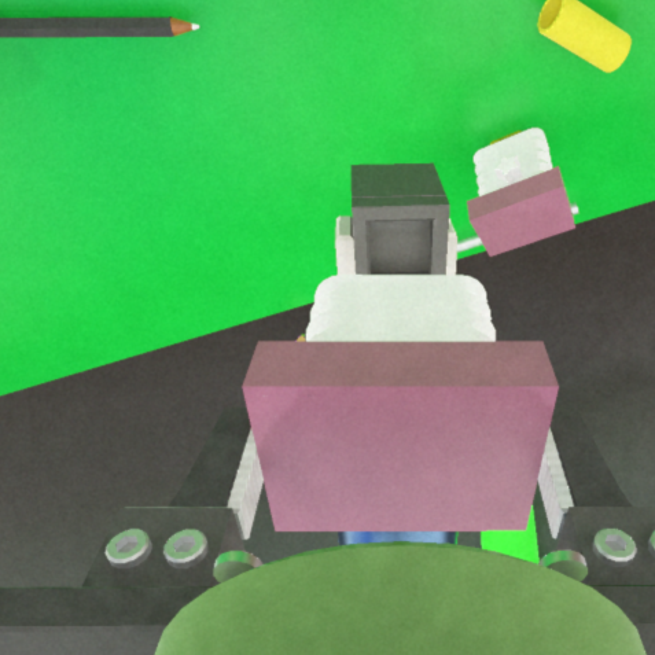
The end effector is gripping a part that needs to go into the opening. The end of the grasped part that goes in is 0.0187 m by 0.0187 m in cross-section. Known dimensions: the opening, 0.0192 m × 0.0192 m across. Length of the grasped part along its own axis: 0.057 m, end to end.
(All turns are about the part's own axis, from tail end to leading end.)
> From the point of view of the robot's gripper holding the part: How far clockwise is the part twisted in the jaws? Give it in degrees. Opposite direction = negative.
0

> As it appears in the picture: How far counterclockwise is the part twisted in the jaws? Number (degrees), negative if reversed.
0
